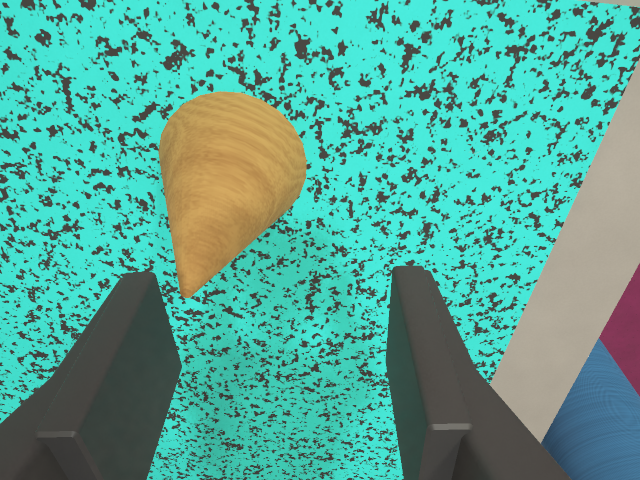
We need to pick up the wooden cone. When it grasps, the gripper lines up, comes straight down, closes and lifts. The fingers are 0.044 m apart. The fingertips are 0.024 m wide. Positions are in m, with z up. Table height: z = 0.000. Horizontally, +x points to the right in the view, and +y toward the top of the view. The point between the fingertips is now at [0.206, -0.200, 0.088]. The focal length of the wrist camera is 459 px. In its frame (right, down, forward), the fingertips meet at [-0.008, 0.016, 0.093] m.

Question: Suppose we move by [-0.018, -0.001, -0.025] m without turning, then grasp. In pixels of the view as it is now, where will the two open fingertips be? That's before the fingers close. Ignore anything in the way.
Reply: [125, 254] and [300, 250]

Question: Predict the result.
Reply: It's held firmly, and lifts cleanly.

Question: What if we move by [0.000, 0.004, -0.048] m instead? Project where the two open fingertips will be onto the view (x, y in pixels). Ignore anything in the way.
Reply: [213, 193] and [368, 189]

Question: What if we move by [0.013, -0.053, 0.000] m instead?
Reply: [256, 468] and [422, 465]

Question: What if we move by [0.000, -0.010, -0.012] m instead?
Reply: [192, 316] and [378, 312]

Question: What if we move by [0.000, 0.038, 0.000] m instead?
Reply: [126, 144] and [408, 136]

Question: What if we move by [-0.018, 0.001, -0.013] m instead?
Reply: [105, 277] and [301, 272]

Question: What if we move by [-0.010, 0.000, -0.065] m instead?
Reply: [194, 179] and [332, 176]
